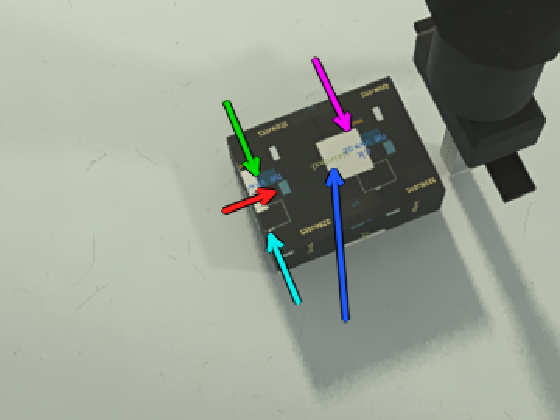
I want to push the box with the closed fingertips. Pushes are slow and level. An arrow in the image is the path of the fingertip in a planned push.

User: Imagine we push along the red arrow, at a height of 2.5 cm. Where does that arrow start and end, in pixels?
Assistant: From [224, 210] to [272, 192]

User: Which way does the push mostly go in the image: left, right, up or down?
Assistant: right

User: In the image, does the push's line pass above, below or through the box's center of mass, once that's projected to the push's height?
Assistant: Through it

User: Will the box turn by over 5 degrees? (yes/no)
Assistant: no
